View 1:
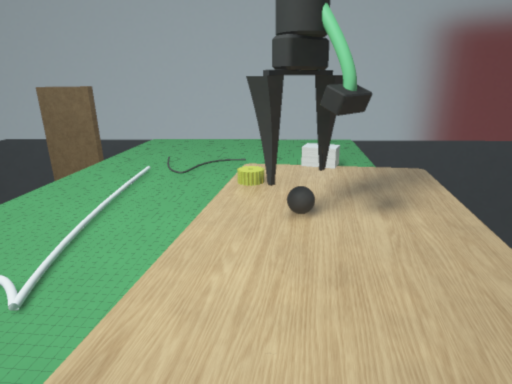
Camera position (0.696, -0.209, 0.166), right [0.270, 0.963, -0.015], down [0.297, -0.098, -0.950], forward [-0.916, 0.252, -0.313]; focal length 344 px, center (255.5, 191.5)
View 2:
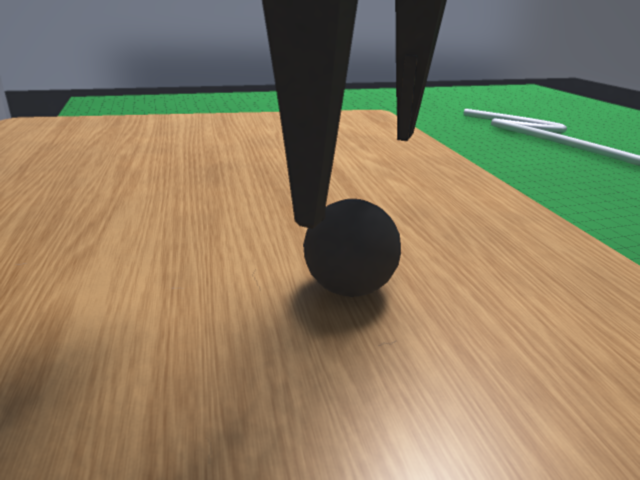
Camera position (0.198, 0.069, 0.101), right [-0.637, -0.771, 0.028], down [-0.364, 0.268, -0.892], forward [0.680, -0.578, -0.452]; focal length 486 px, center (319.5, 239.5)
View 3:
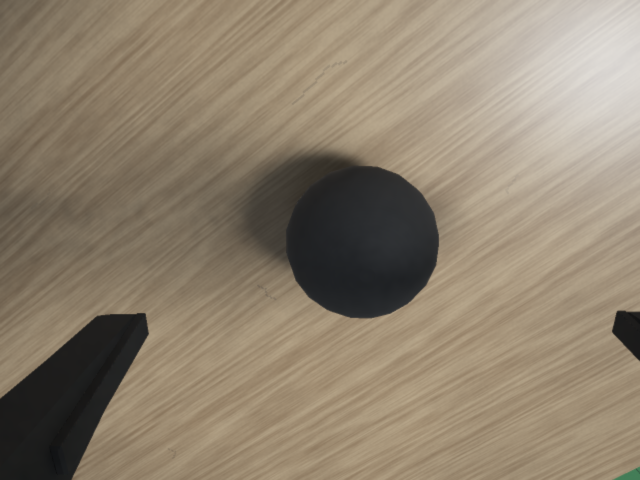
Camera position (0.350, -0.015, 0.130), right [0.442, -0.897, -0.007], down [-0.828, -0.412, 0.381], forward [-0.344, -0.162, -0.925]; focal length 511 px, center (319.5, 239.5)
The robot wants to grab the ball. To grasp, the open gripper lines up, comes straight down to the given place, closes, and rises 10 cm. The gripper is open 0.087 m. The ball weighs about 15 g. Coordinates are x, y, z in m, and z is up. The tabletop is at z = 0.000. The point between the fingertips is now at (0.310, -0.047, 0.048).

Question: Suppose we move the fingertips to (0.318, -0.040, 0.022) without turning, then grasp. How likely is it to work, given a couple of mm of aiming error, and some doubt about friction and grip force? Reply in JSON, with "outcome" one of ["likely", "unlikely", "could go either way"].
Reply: {"outcome": "could go either way"}

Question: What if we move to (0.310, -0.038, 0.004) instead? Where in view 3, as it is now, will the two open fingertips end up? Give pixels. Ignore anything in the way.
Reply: (167, 222) and (498, 220)

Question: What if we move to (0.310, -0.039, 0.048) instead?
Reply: (110, 307) and (581, 305)
